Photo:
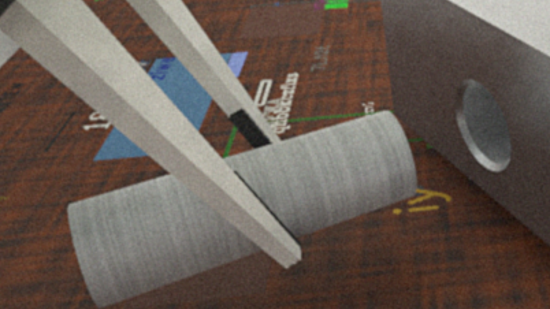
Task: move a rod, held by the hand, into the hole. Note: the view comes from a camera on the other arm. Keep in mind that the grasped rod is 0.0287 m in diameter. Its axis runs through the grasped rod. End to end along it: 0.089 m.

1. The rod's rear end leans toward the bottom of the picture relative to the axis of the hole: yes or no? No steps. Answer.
No

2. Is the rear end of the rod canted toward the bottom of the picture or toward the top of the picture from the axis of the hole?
Up

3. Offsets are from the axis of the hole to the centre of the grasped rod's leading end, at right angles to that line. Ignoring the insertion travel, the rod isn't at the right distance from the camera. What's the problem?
It's too far from the camera.

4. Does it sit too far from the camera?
Yes.

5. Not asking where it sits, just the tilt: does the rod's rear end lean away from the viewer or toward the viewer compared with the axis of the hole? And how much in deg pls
6 degrees away

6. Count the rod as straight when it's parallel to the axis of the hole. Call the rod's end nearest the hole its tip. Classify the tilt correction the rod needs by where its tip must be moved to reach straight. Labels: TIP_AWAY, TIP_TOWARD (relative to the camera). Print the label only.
TIP_AWAY

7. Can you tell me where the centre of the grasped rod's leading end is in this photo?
[398, 153]

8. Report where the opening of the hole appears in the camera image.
[481, 125]

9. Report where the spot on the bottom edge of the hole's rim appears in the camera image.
[497, 165]

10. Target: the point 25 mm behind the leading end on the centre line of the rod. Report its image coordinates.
[321, 178]

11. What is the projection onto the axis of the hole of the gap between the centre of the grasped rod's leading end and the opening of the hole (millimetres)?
30.4

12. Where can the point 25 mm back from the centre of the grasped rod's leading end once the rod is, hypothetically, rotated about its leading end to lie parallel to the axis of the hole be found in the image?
[324, 183]

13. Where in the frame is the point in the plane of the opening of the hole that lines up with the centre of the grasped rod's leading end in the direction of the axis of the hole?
[476, 121]
